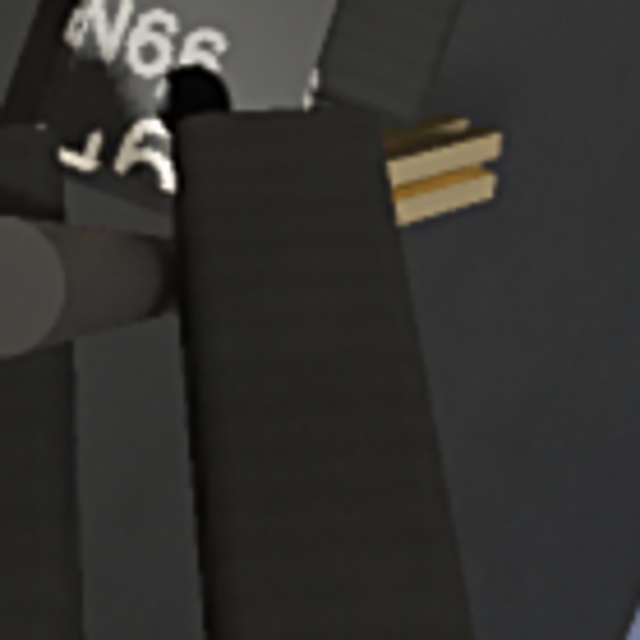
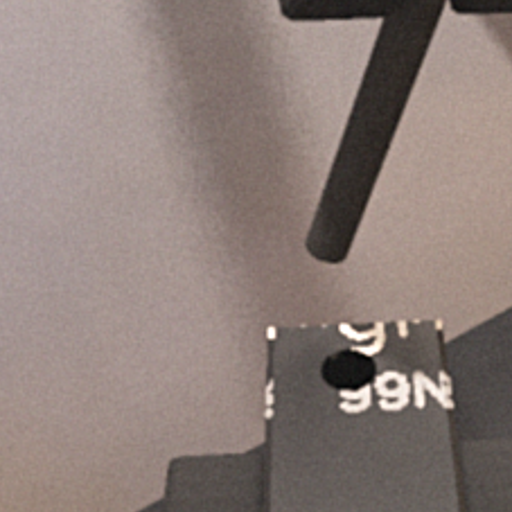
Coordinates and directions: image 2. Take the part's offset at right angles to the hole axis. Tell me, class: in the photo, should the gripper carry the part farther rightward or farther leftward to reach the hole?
It should carry it farther rightward.
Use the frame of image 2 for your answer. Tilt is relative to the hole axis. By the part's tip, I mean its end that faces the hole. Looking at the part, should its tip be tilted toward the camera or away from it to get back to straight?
away
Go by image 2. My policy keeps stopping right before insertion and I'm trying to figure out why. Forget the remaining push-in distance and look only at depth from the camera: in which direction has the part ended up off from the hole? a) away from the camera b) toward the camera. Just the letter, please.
a
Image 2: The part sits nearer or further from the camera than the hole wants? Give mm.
Further, 10.6 mm.
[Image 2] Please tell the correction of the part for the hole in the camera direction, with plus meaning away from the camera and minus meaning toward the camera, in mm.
-10.6 mm
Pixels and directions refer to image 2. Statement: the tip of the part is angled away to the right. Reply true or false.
false
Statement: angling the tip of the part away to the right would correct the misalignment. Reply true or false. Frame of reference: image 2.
true
